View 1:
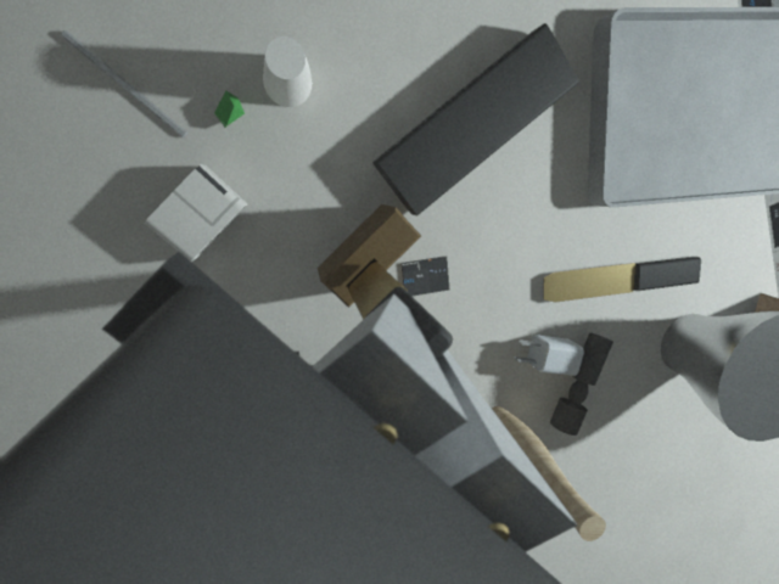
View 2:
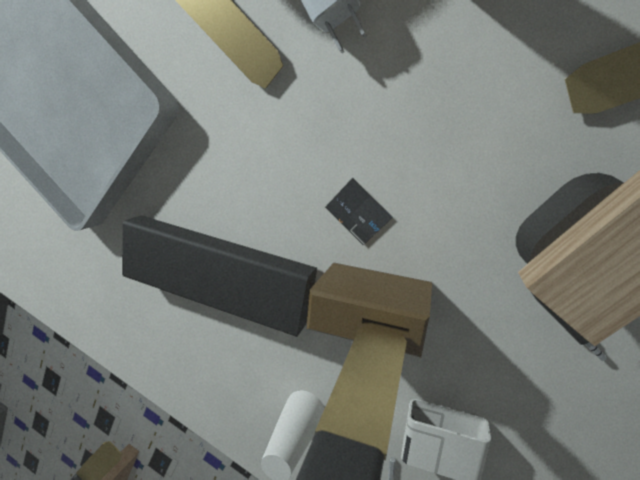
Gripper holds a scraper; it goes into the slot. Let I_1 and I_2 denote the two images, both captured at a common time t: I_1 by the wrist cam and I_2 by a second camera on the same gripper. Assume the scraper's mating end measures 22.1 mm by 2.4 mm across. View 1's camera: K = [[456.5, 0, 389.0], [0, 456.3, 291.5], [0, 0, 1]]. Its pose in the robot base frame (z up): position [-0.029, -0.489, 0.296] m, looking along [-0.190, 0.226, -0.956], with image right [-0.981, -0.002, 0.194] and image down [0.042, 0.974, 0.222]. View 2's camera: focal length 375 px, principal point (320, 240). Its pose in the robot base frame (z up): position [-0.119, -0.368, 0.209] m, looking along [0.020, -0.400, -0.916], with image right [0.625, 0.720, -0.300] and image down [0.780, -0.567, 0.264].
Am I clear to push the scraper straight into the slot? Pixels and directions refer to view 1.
Yes. It's lined up and straight, so guide it straight in.

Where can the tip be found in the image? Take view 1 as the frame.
(362, 274)

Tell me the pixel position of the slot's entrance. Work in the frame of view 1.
(361, 273)

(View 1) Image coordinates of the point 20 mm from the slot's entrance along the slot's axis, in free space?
(366, 280)

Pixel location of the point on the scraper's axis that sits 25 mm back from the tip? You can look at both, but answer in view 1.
(369, 284)

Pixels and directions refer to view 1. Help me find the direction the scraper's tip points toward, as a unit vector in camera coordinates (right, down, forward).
[-0.20, -0.22, 0.95]

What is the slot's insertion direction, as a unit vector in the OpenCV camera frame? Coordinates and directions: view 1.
[-0.19, -0.22, 0.96]

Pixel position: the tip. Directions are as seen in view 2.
(384, 329)

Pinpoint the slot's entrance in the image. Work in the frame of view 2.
(384, 326)

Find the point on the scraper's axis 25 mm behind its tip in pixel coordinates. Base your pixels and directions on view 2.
(375, 358)

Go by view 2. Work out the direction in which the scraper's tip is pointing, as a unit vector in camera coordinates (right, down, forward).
[0.30, -0.26, 0.92]

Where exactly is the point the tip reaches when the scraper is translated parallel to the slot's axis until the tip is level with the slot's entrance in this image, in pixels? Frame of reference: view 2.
(385, 326)

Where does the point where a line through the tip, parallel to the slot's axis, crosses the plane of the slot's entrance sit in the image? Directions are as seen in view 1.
(361, 273)
